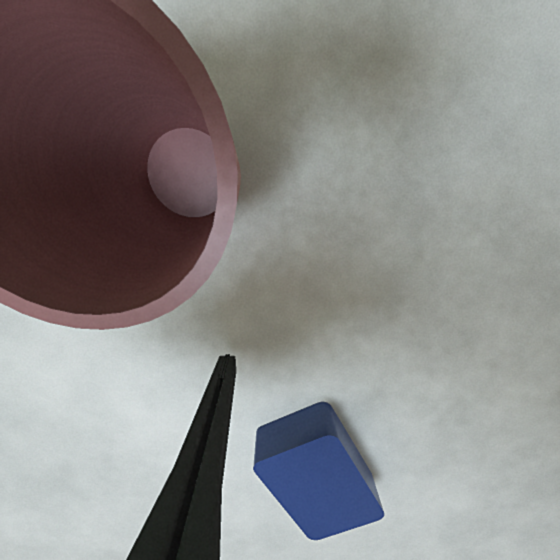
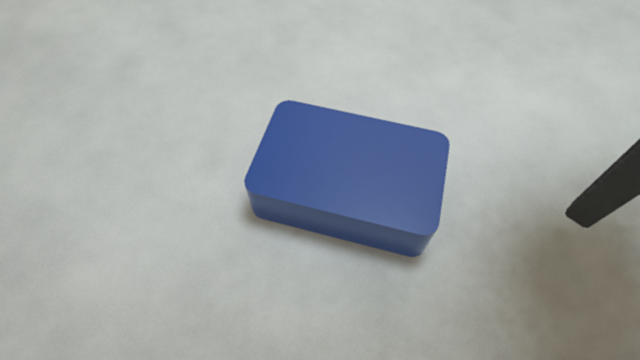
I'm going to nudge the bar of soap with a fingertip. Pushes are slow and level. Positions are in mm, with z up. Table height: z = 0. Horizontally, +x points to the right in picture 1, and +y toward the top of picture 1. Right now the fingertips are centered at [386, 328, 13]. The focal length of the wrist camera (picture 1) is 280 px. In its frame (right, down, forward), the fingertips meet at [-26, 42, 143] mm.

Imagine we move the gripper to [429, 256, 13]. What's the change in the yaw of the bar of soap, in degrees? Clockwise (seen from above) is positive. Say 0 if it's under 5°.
0

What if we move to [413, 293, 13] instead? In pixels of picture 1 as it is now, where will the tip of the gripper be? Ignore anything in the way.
[280, 413]

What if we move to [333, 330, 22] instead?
[113, 371]

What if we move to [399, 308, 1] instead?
[256, 376]
